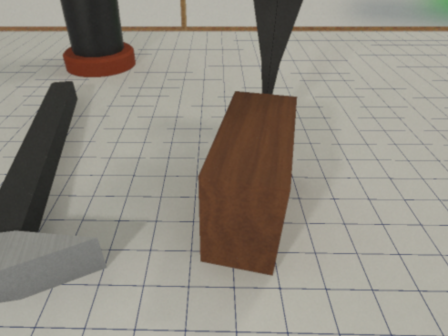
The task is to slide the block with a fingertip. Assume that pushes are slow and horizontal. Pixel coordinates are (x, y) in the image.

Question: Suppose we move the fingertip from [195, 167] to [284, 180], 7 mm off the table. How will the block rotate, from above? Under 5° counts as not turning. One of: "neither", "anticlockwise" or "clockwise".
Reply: clockwise
